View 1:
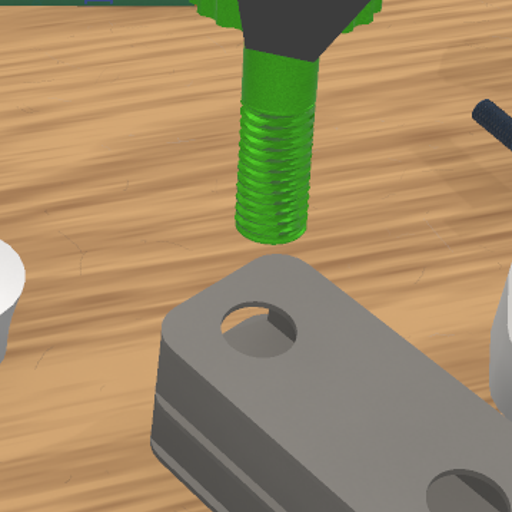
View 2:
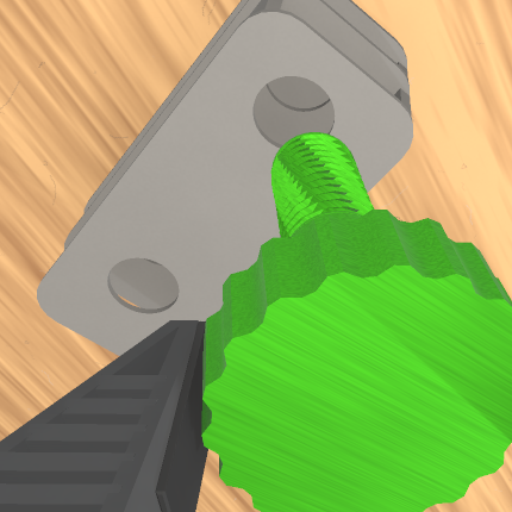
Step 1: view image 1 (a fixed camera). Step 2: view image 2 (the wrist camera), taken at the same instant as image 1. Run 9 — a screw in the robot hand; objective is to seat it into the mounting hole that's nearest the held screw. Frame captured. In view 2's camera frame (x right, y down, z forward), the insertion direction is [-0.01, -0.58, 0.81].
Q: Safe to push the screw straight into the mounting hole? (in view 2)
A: No. Swing the screw's tail end 9° left and 6° to the far side, pivoting on its tip. Move the screw 5.6 mm left and 2.1 mm to the far side. Then slide it straight in.
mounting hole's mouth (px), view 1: (259, 329)
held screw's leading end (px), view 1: (270, 226)
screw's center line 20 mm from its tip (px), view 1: (275, 146)
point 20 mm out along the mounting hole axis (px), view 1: (269, 265)
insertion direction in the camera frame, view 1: [-0.07, 0.76, 0.65]
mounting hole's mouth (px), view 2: (293, 114)
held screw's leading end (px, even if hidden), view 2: (313, 170)
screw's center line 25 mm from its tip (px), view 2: (330, 236)
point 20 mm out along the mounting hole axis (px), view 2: (284, 159)
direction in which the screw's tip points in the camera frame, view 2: [-0.19, -0.51, 0.84]
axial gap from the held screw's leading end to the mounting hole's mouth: 25.9 mm
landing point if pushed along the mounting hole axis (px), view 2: (321, 111)
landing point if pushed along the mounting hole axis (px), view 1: (256, 310)
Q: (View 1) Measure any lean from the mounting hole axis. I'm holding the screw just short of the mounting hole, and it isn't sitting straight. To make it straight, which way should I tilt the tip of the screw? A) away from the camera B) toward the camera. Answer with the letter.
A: A
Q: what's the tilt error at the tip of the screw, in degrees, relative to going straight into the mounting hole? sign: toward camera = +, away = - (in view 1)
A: +10°
